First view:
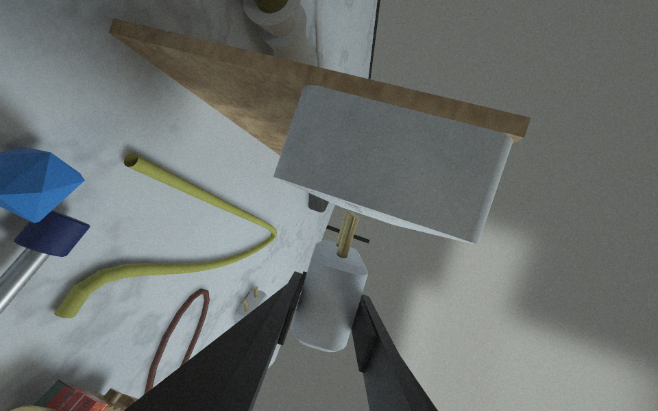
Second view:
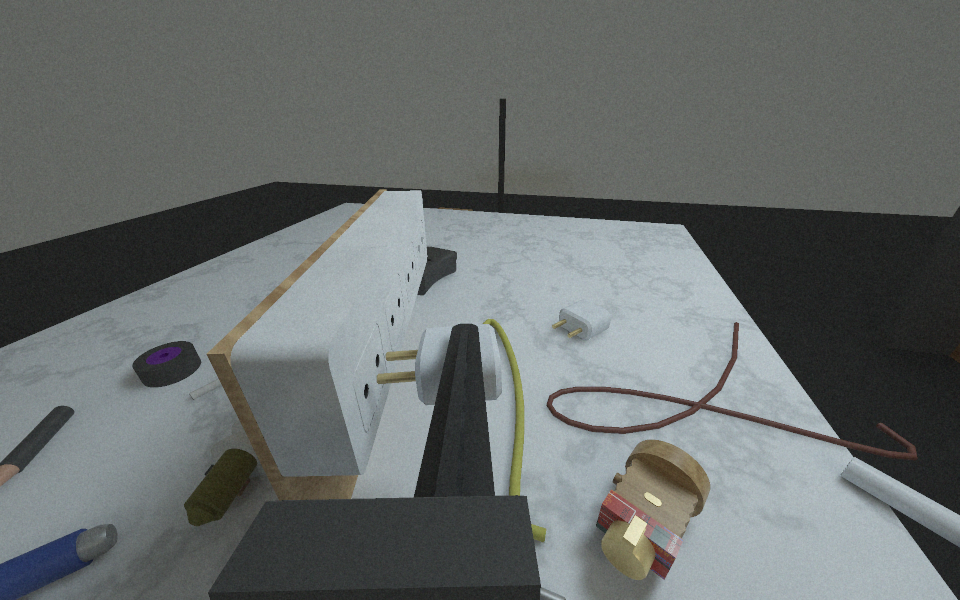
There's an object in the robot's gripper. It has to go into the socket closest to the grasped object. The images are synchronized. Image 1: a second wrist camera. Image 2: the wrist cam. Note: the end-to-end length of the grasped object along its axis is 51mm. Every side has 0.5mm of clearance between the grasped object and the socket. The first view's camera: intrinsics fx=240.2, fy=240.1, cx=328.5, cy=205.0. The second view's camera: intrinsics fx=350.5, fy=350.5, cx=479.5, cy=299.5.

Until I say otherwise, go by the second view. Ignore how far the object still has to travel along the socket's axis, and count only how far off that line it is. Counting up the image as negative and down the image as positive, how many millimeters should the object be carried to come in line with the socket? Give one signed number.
+3.3 mm

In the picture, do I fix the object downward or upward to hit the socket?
Fix it downward in the picture.

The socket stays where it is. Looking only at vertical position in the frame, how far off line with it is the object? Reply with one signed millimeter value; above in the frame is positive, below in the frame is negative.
+3.3 mm

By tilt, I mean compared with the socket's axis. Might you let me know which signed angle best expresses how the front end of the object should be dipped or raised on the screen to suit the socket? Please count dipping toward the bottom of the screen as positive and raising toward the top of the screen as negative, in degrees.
-3.2°

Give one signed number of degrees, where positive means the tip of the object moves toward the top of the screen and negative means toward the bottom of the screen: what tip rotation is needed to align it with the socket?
3.2

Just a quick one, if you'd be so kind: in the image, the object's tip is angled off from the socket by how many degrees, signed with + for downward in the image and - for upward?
+3.2°

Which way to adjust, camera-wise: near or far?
Near.

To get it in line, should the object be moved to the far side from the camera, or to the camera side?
To the camera side, 4.3 mm.
